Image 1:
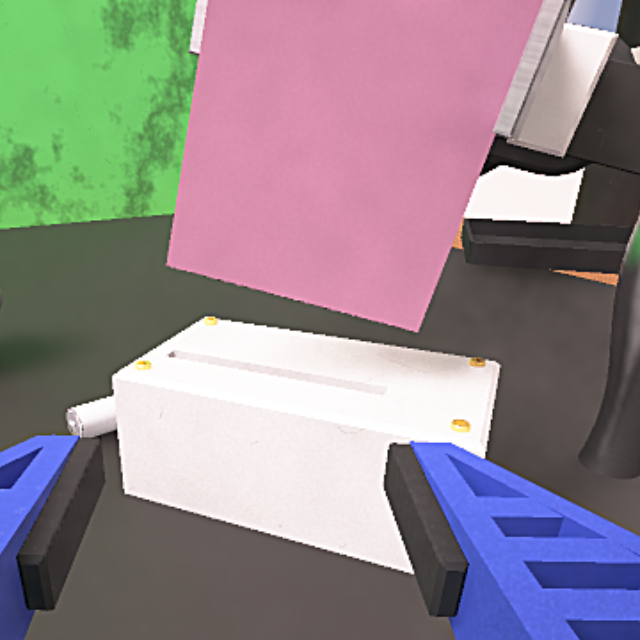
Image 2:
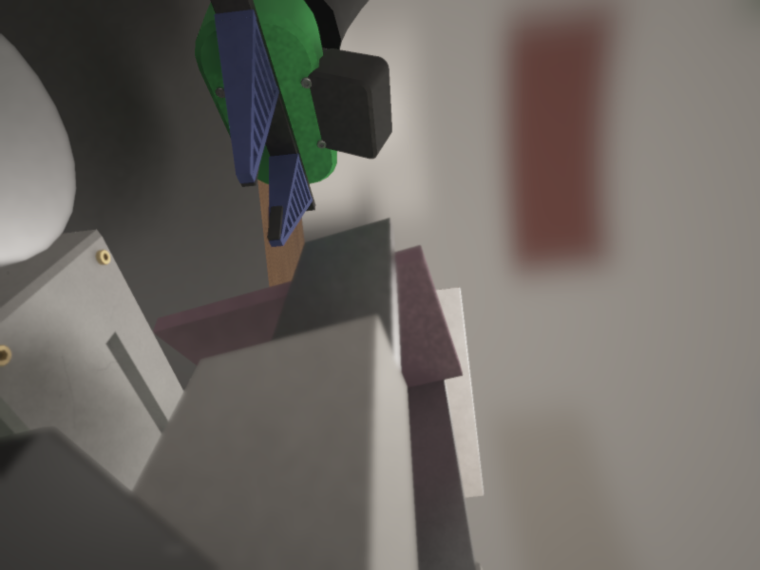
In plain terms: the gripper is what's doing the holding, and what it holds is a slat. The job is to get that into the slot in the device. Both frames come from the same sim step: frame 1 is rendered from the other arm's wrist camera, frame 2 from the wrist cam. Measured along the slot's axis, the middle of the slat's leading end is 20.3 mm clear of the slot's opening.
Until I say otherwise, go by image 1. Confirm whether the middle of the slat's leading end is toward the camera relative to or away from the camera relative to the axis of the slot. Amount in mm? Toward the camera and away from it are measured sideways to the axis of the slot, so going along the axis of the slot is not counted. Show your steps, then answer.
Image 1: leading end at [292, 296], slot at [270, 370]
Image 2: leading end at [220, 376], slot at [154, 410]
Let g be the gap along the axis, d the offset away from image 1's camera, and s the offset to the right in image 1
s ≈ 4.3 mm
In image 1 it looks 16.2 mm out along the axis: 0.92 g + 0.39 d - 0.01 s = 16.2
In image 2 it looks -7.5 mm across the axis (down is positive): 0.92 d - 0.4 s = -7.5
Solving: g = 20.3 mm, d = -6.3 mm
Answer: Toward, 6.3 mm

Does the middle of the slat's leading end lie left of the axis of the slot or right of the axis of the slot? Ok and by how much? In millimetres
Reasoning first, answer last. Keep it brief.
Leading end at [292, 296], slot at [270, 370]
Gap along the axis ≈ 20.3 mm
Pushed straight in, it lands at [288, 382]
Its miss has a component of 18.2 px right
Scale that way ≈ 4.21 px/mm
Offset = 18.2 / 4.21 = 4.3 mm
Answer: Right, 4.3 mm

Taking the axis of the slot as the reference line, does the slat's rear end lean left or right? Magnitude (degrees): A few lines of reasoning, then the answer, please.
Leading end at [292, 296]
50 mm back along its center line: [365, 26]
If it were straight, that would be at [305, 19]
The difference has a component of 60.4 px right
At about 5.7 px/mm, that's 60.4 / 5.7 = 10.6 mm
Its rear end leans asin(10.6 / 50) = 12° that way, so its leading end points left
Answer: Right, 12°

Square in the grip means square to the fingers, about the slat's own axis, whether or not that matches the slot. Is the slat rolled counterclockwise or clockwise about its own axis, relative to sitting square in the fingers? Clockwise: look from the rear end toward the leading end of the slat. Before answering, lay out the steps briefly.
Across its leading end, its midline runs from [168, 263] to [416, 329]
Square in the fingers, that would run from [181, 256] to [415, 340]
So it's rolled about 16° counterclockwise
Answer: Counterclockwise

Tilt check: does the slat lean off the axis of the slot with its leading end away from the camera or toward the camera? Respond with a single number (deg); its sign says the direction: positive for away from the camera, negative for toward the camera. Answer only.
1

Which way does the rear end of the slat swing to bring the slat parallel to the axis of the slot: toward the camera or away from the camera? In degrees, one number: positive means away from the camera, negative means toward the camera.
1

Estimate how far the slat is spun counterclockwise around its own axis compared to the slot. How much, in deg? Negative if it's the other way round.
16
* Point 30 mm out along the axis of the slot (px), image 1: [274, 244]
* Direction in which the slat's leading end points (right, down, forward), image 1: [-0.22, 0.84, 0.50]
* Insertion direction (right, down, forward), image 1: [-0.01, 0.88, 0.48]
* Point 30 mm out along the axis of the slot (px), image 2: [255, 399]
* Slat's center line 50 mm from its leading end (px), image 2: [382, 337]
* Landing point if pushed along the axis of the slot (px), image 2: [152, 384]
